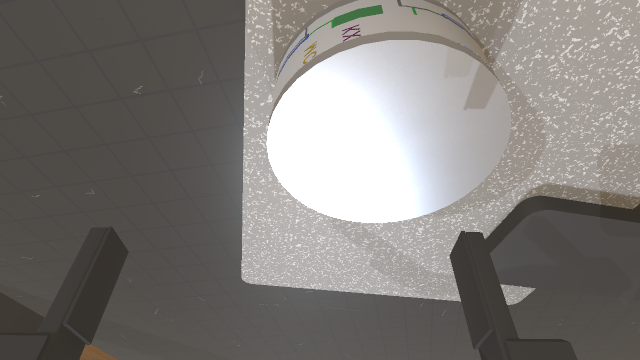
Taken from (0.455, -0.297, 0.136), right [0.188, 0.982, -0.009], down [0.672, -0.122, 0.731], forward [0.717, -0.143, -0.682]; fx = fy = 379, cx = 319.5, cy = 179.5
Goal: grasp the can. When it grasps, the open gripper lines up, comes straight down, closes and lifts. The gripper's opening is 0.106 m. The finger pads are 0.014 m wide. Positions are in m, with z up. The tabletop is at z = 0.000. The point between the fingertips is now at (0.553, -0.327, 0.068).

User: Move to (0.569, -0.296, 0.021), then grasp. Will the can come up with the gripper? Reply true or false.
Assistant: true

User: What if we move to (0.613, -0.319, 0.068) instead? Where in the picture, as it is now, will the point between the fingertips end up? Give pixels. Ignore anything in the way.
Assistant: (340, 317)

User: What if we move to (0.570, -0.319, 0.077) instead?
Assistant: (320, 292)

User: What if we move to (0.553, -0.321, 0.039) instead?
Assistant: (307, 173)

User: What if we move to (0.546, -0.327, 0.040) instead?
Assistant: (288, 164)

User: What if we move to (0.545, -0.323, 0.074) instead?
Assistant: (292, 243)

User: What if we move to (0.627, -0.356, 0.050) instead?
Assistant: (269, 299)

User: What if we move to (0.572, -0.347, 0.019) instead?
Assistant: (262, 177)
